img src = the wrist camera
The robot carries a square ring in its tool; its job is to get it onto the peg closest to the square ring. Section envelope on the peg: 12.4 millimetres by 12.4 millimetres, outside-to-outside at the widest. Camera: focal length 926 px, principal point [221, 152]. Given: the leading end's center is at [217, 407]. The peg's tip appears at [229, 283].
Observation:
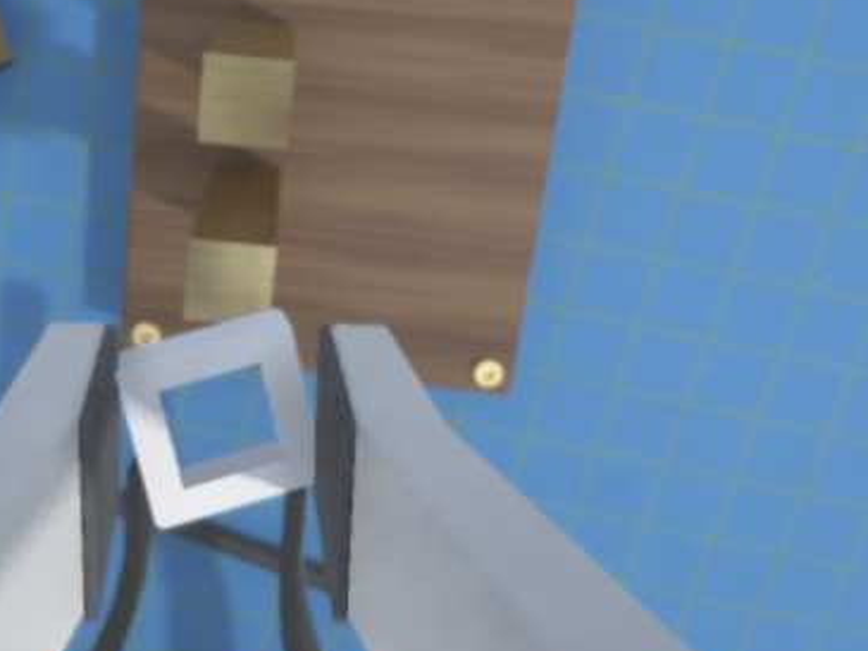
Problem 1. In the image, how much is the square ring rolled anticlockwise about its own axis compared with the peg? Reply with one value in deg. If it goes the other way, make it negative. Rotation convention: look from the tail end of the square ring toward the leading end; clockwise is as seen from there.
18
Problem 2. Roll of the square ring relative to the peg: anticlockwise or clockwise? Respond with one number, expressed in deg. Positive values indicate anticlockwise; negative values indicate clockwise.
18
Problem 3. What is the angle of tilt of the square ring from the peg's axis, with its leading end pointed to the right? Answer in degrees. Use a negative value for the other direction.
-12
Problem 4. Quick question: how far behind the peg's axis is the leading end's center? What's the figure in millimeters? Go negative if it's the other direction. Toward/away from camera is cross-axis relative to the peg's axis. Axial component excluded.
8
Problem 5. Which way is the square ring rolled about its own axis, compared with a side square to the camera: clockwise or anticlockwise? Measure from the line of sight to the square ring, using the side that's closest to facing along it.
Clockwise
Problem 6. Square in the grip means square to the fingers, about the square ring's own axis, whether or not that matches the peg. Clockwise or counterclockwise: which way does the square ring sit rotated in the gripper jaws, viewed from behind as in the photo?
Counterclockwise
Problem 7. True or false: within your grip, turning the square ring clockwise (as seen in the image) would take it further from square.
False
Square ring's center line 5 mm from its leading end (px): [223, 426]
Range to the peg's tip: 13.5 cm
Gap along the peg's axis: 21 mm
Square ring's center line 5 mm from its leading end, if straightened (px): [213, 428]
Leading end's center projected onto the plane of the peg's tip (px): [229, 335]
